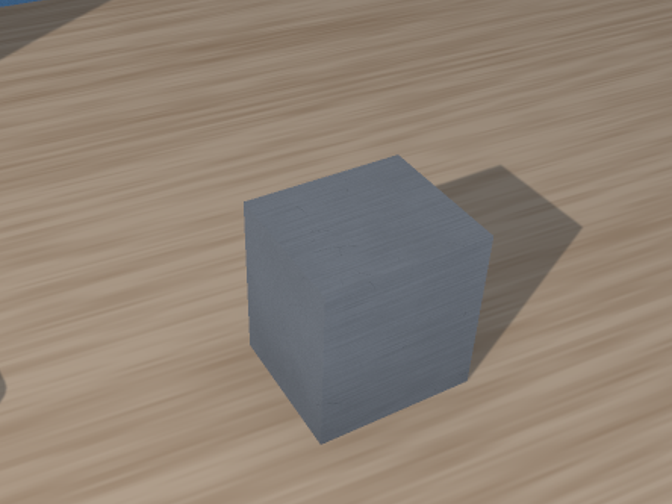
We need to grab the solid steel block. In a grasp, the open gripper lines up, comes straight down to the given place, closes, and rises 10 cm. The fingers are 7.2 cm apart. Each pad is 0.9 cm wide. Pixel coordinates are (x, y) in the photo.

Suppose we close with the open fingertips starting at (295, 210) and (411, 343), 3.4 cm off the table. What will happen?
It's held firmly, and lifts cleanly.
